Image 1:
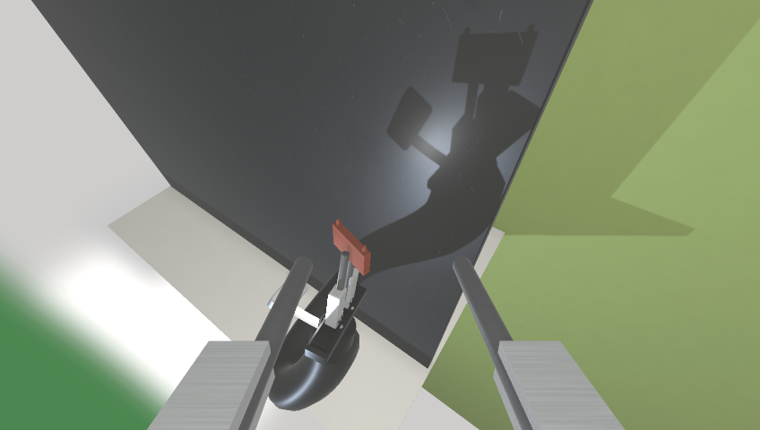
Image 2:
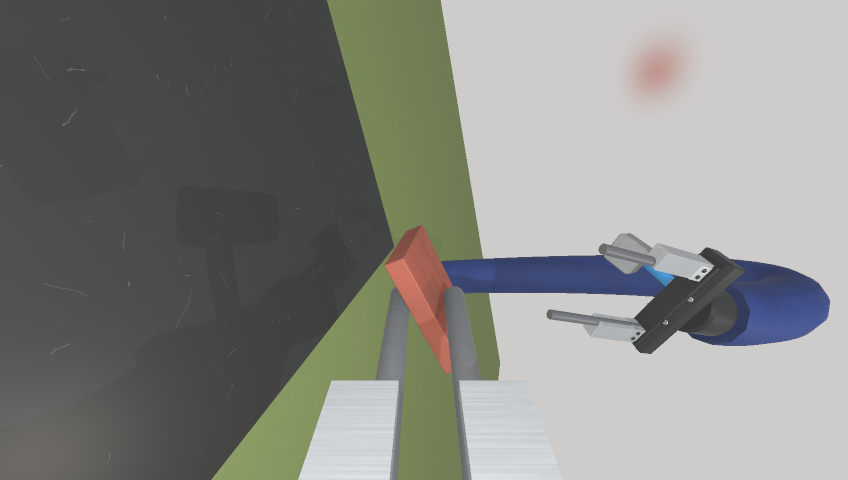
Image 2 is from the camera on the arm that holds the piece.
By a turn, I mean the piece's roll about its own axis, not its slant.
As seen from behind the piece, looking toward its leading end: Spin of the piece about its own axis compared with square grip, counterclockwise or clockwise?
counterclockwise
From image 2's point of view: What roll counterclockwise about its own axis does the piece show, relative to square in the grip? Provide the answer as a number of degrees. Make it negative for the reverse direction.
27
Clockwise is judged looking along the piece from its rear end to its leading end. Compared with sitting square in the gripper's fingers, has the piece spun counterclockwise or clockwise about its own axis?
counterclockwise
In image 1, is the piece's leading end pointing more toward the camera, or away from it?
toward
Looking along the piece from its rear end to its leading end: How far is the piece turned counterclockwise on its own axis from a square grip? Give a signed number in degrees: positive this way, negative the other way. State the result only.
27
